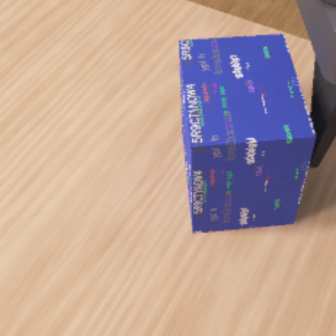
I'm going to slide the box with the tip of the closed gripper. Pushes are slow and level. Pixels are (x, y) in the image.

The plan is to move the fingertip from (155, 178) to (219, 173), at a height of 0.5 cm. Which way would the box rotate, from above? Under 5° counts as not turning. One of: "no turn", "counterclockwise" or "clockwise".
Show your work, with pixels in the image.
In the image, it goes mostly right.
The center of mass is at (237, 134). Projected to the push's height, it's at (234, 171).
The push's line passes through the center of mass.
Pushing right, through the center of mass, slides it with almost no turn.
Answer: no turn
